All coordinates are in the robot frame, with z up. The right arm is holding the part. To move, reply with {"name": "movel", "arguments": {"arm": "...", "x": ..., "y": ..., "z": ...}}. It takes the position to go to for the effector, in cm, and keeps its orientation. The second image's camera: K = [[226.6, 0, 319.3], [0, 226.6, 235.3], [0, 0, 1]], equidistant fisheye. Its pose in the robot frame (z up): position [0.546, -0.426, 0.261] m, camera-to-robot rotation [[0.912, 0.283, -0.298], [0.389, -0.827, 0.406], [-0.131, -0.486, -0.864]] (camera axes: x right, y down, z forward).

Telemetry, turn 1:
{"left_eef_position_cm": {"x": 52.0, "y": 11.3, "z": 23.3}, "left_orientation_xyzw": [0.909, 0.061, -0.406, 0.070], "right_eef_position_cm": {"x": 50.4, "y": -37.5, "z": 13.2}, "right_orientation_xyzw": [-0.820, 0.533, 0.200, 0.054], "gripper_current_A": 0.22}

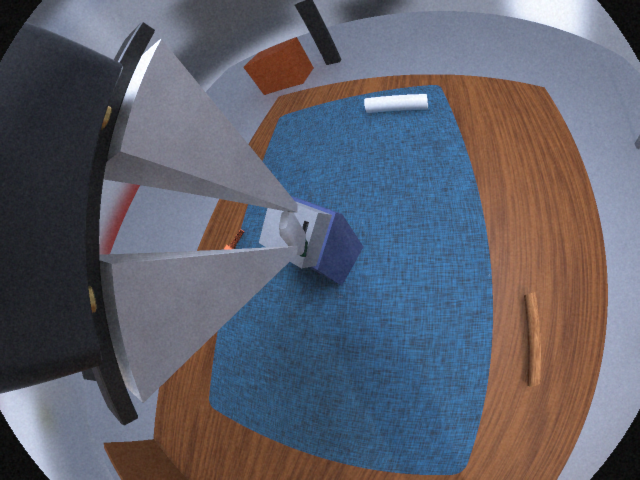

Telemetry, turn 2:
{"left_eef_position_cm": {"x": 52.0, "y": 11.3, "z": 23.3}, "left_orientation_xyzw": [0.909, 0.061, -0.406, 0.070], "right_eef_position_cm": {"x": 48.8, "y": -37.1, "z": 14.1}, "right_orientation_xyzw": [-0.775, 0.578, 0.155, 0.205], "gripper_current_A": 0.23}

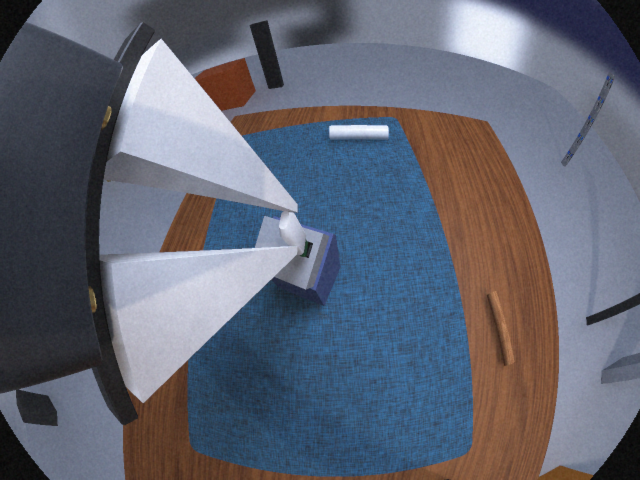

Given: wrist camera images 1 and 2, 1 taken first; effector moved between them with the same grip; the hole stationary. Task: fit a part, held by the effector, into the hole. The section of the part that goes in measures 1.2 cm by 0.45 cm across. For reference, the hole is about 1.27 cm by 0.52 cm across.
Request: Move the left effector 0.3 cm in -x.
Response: {"name": "movel", "arguments": {"arm": "left", "x": 51.7, "y": 11.3, "z": 23.3}}

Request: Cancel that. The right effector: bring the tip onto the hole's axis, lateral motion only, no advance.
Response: {"name": "movel", "arguments": {"arm": "right", "x": 48.8, "y": -37.1, "z": 14.1}}
